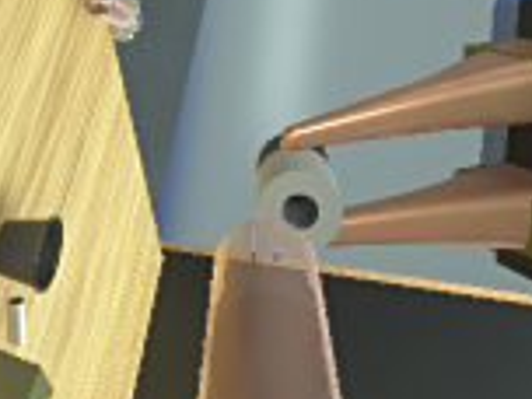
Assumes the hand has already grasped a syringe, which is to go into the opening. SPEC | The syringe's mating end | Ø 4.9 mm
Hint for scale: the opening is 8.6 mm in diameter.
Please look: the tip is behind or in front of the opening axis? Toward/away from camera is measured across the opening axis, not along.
in front

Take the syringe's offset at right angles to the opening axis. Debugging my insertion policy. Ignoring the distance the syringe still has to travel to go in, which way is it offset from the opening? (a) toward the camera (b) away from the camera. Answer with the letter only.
a

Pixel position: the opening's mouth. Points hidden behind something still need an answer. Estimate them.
(300, 212)

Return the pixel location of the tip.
(264, 221)

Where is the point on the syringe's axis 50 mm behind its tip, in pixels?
(267, 354)

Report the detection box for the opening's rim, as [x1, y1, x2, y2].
[281, 193, 318, 230]

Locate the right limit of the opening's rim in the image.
(318, 210)

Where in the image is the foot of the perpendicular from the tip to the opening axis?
(303, 232)

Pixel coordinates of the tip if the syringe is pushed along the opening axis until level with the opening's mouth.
(263, 201)
